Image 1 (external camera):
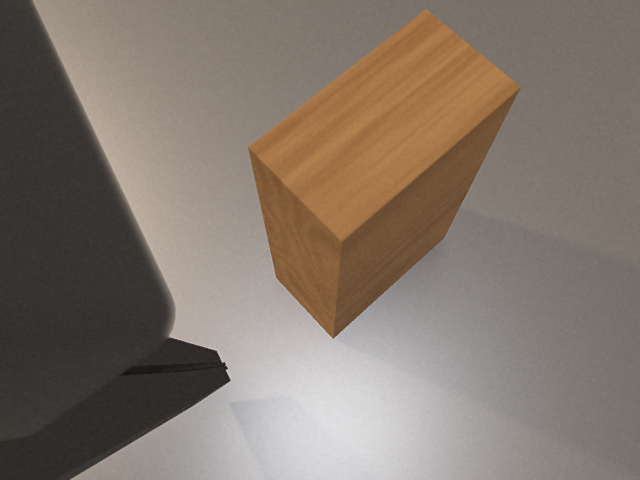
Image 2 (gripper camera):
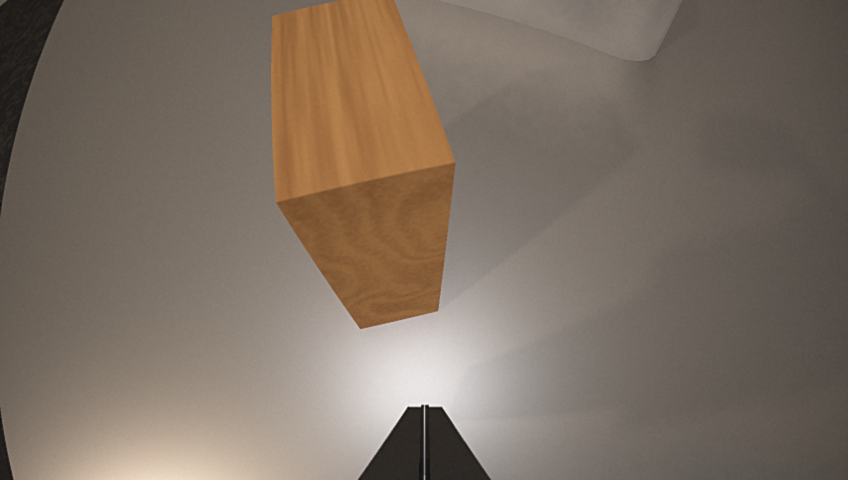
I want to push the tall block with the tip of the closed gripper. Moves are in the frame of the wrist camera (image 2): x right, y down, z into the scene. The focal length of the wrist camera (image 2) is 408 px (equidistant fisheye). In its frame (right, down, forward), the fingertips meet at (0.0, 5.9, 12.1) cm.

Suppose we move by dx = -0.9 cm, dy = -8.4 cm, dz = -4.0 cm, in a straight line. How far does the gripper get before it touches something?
About 5.2 cm

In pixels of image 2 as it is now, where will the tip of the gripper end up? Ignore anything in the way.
(382, 120)

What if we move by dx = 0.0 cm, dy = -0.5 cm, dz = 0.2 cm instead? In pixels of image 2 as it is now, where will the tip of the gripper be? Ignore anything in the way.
(424, 409)

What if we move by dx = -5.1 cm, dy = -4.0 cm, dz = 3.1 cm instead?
(293, 290)
